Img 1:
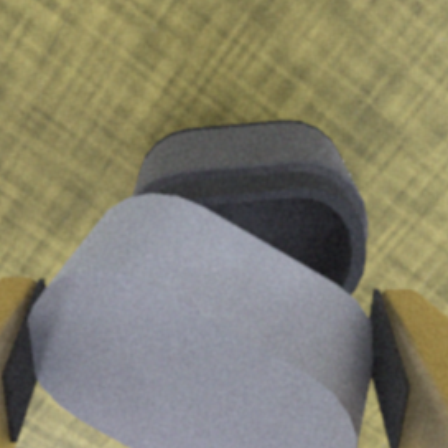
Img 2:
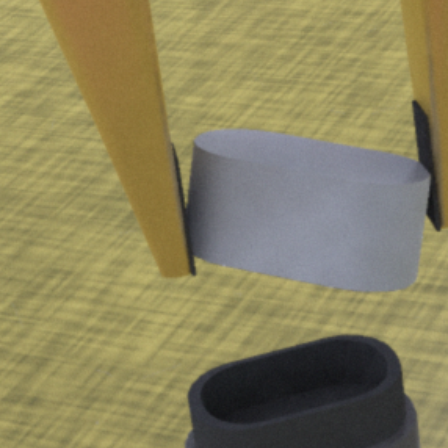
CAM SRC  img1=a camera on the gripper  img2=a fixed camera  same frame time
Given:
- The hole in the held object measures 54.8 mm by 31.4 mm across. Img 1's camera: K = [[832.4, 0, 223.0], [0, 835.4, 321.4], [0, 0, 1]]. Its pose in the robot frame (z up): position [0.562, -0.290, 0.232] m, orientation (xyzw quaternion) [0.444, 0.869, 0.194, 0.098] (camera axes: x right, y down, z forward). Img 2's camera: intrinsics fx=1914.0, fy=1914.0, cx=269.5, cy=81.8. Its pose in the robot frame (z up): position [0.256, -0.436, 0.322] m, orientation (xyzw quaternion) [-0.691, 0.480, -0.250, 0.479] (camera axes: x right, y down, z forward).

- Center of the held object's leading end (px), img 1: (228, 310)
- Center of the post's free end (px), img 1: (246, 259)
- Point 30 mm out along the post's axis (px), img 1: (251, 314)
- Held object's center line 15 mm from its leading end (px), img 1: (205, 358)
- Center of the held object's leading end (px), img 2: (299, 260)
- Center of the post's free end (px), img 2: (294, 380)
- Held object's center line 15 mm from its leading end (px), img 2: (306, 200)
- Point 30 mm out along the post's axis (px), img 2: (280, 277)
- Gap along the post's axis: 36.0 mm
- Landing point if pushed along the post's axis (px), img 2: (315, 384)
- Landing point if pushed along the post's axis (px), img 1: (227, 244)
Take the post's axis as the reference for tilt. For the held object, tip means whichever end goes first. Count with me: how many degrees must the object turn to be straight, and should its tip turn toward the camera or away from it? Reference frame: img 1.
9.9 degrees, away from the camera.
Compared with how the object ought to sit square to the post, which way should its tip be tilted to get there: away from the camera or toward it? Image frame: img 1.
Away from the camera
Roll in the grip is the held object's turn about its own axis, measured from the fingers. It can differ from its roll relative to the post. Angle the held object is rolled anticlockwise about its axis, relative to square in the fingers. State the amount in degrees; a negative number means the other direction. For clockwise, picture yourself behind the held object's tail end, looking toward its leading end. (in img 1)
-24.0
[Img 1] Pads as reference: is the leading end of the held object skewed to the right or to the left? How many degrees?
Right, 15.0°
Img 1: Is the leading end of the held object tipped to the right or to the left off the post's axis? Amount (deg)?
Right, 15.9°
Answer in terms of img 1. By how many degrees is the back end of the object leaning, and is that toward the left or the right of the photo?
15.9°, toward the left.
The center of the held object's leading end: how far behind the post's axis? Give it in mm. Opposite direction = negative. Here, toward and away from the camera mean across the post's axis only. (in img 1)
-4.0
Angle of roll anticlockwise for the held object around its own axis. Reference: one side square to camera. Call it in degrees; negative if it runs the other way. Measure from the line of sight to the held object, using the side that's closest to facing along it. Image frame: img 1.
-6.1
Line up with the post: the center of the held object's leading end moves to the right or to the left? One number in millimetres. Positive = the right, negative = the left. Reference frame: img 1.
+4.3
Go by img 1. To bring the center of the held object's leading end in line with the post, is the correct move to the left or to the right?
Right
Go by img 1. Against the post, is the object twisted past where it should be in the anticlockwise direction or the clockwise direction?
clockwise
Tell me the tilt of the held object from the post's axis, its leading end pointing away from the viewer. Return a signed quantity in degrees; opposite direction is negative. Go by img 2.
-12.8
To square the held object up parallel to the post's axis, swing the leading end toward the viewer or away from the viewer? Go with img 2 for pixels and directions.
Away
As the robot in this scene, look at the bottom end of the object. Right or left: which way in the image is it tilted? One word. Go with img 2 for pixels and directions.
left
